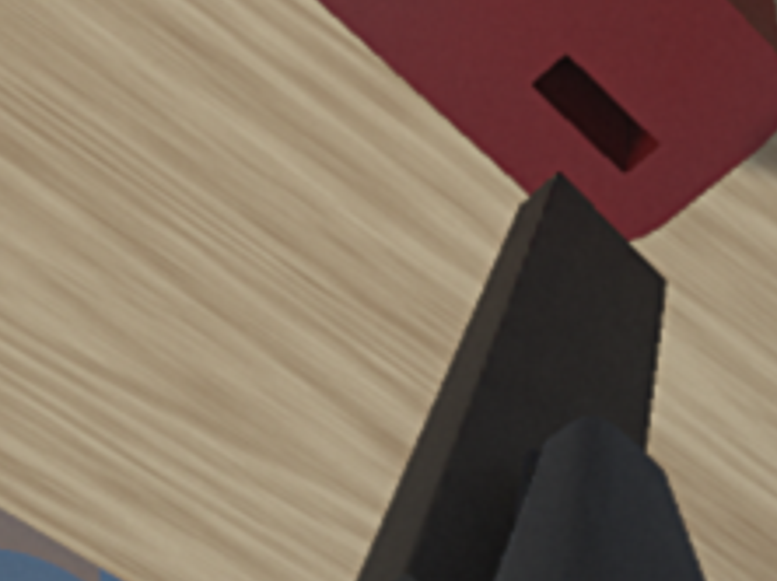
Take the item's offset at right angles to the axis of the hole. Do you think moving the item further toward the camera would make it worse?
No
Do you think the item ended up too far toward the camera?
No
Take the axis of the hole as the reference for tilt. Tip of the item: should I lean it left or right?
Left.
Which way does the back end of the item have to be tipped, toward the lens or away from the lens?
Away from the lens
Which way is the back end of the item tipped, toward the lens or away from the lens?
Toward the lens
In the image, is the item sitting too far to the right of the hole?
Yes
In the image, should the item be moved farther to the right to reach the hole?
No
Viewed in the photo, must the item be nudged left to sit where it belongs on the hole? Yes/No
Yes
